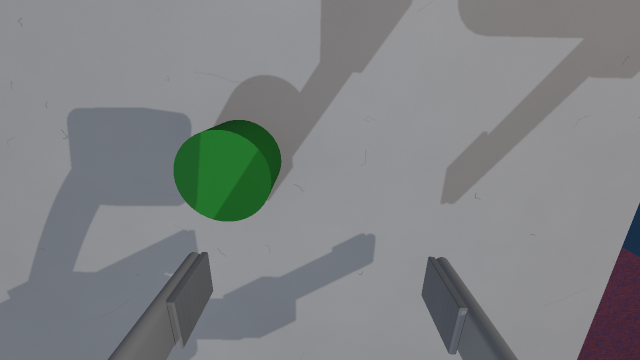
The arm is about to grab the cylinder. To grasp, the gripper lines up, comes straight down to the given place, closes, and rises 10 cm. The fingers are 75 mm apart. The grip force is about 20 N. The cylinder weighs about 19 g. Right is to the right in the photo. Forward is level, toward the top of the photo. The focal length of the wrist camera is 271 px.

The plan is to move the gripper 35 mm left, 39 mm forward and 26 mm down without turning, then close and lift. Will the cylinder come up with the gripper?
Yes.
